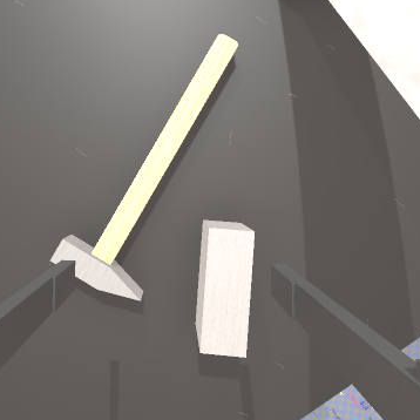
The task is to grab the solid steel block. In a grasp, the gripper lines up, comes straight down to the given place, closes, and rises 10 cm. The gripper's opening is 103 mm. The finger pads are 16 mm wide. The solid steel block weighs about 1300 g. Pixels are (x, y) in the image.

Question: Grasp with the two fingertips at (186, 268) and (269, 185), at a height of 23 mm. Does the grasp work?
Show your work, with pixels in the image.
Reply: Way in: clear.
The fingers overlap it by 23 mm from their tips.
They meet a corner or a slope.
That's too steep for friction to hold.
Answer: No
